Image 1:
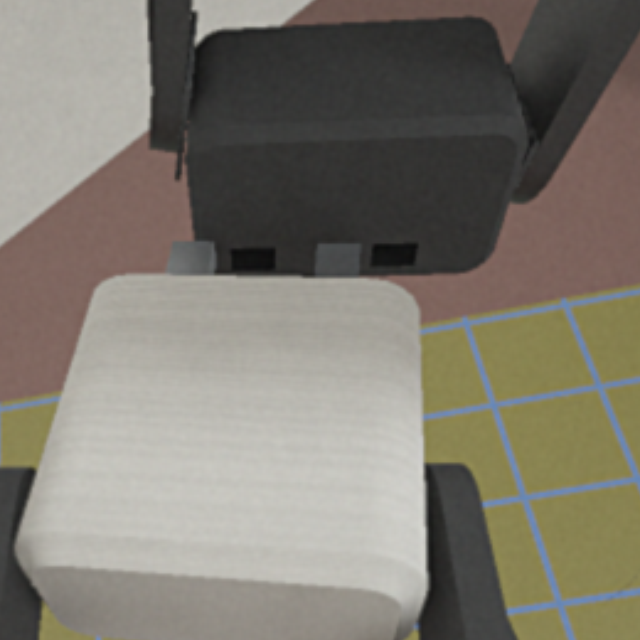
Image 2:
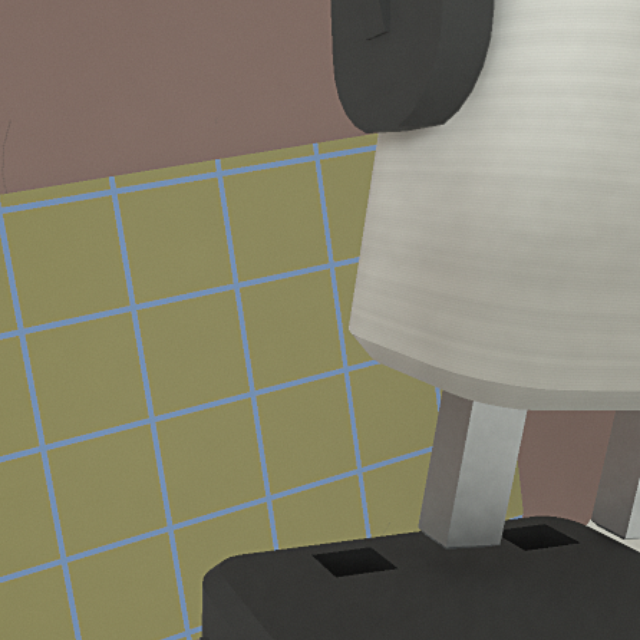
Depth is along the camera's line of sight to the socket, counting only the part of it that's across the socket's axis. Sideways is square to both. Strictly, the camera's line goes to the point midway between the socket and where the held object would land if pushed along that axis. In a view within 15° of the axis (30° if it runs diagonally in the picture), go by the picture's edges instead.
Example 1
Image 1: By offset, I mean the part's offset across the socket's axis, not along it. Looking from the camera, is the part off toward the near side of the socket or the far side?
Near side
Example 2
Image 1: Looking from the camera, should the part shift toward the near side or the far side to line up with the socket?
Far side
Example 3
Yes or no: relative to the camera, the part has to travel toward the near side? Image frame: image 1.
No
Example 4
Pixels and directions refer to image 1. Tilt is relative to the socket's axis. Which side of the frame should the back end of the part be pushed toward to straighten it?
Right
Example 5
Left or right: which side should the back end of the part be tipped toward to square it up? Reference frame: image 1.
Right
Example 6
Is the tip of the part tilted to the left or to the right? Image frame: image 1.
The tip is tilted to the right.
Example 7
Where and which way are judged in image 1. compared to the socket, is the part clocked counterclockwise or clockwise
counterclockwise
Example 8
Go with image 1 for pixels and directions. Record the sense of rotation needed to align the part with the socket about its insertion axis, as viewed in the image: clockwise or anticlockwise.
clockwise
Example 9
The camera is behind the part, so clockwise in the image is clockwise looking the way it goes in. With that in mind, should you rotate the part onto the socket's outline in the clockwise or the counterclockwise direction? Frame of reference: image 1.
Rotate it in the clockwise direction.
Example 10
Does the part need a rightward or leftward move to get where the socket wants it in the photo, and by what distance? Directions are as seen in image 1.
Rightward, 8.8 mm
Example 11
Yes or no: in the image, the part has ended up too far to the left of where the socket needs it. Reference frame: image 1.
Yes
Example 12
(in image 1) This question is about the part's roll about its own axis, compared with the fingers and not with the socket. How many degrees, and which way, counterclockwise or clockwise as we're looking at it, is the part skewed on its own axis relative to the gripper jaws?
5 degrees counterclockwise
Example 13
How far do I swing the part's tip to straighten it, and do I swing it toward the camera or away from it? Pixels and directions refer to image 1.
3°, toward the camera
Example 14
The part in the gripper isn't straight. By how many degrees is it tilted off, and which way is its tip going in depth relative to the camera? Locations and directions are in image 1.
3°, tip away from the camera
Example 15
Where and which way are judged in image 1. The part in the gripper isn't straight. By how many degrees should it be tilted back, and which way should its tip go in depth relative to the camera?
3°, tip toward the camera
